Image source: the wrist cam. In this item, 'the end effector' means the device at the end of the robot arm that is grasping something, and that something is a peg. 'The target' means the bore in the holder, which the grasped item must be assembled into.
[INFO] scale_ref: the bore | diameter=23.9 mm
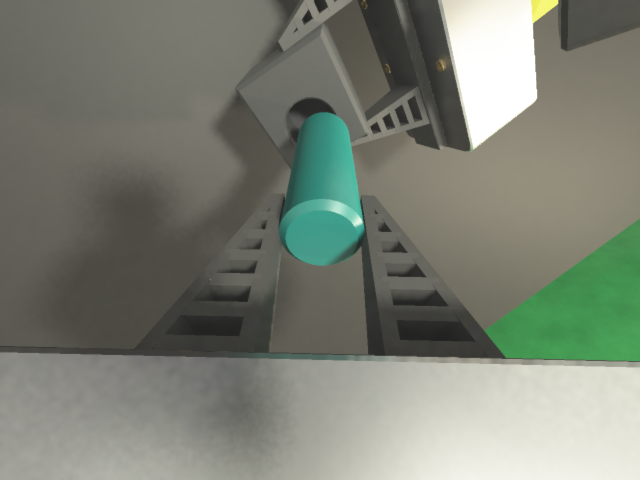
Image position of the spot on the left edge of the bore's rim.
[285, 124]

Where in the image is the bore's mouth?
[311, 126]

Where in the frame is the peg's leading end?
[323, 137]

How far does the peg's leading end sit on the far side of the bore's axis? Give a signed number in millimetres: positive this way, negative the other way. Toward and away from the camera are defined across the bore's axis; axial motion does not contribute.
3.5

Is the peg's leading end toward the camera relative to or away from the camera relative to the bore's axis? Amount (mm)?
3.5 mm away

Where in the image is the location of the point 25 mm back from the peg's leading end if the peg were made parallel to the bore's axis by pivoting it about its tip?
[323, 163]

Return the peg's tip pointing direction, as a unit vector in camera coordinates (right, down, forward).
[0.02, -0.65, 0.76]

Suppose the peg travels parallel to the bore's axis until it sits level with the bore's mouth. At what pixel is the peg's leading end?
[323, 134]

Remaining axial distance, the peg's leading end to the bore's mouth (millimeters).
3.1 mm

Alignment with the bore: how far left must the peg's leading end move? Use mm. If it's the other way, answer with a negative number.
6.3

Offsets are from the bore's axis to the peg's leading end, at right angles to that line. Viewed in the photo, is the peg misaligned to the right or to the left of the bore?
Right

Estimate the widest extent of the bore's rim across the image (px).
52

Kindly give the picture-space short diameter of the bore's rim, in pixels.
50

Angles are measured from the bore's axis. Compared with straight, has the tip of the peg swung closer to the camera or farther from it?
farther

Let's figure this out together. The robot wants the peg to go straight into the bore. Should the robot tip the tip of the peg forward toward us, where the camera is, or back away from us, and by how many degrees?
Forward toward us, 2 degrees.
